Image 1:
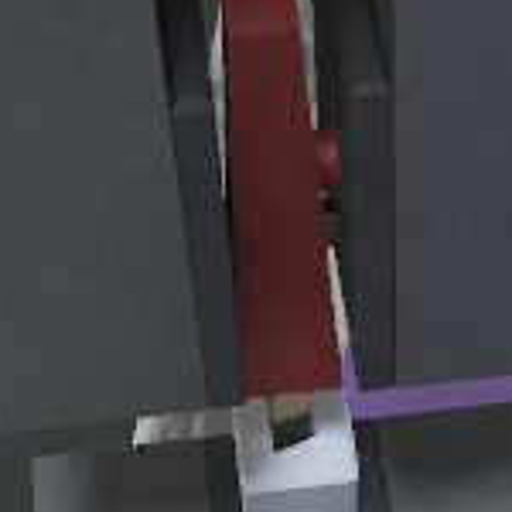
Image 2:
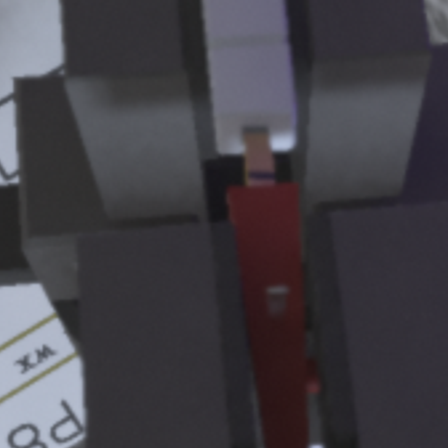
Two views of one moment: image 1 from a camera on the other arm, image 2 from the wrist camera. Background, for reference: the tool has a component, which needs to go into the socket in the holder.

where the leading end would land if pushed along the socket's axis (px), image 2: [255, 130]

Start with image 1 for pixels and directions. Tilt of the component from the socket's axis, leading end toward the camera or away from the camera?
toward

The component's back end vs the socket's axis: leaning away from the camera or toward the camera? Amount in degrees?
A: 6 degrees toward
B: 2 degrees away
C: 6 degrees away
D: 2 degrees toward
B
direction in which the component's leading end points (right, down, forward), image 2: [-0.10, -0.96, 0.25]
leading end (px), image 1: [288, 392]

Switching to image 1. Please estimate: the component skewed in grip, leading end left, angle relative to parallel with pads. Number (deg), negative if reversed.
0
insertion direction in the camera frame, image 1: [-0.01, 0.40, 0.92]

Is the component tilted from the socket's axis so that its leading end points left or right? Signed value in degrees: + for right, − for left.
0
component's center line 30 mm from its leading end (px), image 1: [267, 96]

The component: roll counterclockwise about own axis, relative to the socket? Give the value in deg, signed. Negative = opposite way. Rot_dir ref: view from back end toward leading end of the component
-1
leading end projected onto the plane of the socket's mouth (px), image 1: [289, 401]
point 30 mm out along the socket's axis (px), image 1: [275, 143]
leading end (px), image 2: [257, 141]

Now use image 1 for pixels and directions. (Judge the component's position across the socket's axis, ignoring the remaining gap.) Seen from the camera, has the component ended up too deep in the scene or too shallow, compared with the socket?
Too deep
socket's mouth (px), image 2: [255, 134]
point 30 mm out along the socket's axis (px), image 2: [285, 427]
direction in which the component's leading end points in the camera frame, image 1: [0.00, 0.43, 0.90]
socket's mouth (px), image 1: [291, 416]
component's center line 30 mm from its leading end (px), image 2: [285, 435]
